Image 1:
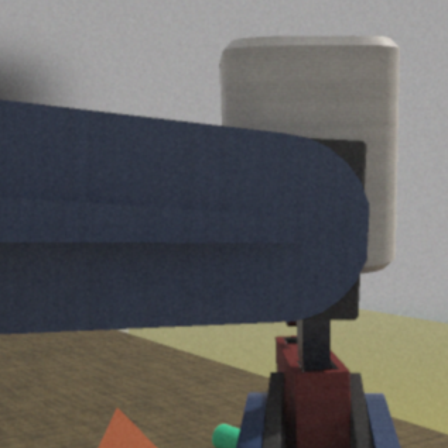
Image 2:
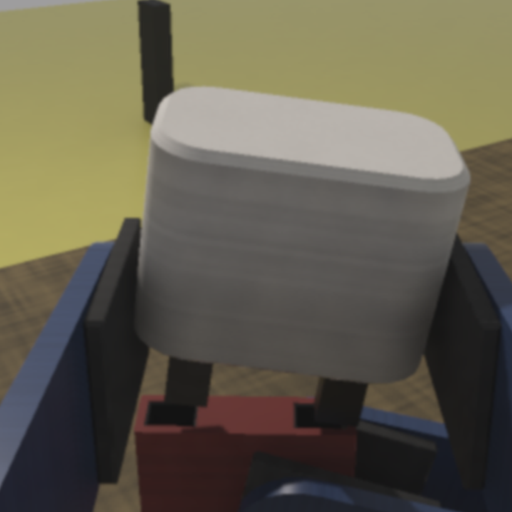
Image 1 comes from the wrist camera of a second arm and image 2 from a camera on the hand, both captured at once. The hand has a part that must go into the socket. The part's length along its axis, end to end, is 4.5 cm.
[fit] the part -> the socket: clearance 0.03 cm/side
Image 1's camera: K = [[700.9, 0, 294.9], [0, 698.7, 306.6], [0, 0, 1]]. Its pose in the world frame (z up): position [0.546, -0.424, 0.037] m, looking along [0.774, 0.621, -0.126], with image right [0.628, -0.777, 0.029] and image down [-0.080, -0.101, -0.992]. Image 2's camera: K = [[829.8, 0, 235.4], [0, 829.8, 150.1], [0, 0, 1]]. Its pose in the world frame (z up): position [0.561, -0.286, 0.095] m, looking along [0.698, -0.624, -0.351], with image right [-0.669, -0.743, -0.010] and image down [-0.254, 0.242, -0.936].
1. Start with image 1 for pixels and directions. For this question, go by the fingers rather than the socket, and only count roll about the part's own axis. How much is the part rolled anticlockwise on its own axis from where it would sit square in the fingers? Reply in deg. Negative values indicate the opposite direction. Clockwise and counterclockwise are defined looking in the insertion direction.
0
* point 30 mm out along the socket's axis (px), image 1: [303, 167]
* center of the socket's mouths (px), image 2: [245, 414]
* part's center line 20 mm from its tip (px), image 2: [281, 294]
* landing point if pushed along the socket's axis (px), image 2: [260, 418]
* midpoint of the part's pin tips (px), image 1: [303, 341]
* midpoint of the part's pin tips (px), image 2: [260, 407]
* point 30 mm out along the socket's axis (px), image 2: [243, 238]
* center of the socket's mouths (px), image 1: [307, 351]
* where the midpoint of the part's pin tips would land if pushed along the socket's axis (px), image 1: [304, 354]

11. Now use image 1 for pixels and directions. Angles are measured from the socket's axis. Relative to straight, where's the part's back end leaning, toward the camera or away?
It's leaning toward the camera.

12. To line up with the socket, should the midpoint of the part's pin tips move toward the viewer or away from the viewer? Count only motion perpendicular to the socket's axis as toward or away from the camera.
away

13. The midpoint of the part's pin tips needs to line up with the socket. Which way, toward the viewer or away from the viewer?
away

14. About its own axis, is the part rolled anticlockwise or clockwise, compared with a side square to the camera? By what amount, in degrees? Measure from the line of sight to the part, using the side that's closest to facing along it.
7° anticlockwise
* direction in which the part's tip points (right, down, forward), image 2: [-0.13, 0.90, 0.41]
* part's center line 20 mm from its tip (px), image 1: [301, 218]

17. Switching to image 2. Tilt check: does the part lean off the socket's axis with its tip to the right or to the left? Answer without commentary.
left

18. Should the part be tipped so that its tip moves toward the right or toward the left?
Its tip should move toward the right.
